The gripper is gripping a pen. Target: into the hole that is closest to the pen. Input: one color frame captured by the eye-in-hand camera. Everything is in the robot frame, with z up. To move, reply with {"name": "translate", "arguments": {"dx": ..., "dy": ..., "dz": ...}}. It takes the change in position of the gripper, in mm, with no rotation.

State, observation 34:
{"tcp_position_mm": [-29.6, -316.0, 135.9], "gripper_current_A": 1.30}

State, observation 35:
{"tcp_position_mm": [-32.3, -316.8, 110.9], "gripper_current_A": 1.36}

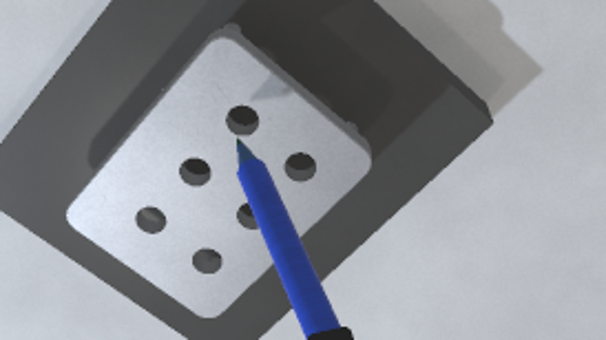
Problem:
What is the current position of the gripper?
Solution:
[-32.3, -316.8, 110.9]
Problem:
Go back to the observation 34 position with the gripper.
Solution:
{"name": "translate", "arguments": {"dx": 2.7, "dy": 0.8, "dz": 25.0}}
